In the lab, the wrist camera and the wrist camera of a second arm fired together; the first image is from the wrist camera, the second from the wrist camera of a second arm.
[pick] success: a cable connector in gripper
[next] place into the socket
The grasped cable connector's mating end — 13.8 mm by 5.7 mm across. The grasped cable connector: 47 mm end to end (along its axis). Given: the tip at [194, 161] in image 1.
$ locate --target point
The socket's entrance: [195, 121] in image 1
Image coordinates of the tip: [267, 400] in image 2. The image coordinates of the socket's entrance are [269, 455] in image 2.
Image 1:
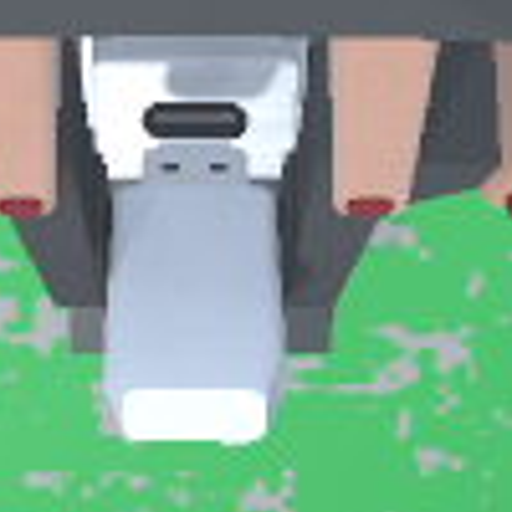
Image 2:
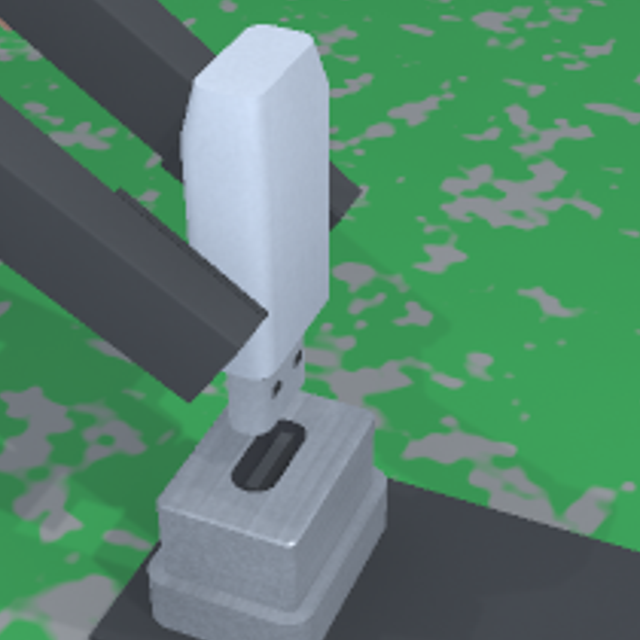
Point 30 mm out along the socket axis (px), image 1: [195, 262]
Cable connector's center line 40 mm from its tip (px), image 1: [194, 373]
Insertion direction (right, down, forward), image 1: [0.00, -0.74, 0.67]
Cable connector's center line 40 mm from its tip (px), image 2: [257, 117]
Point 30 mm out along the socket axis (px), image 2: [262, 264]
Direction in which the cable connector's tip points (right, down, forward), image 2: [-0.03, 0.76, 0.65]
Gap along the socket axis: 9.2 mm
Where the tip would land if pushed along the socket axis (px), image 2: [269, 455]
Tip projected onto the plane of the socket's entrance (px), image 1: [194, 121]
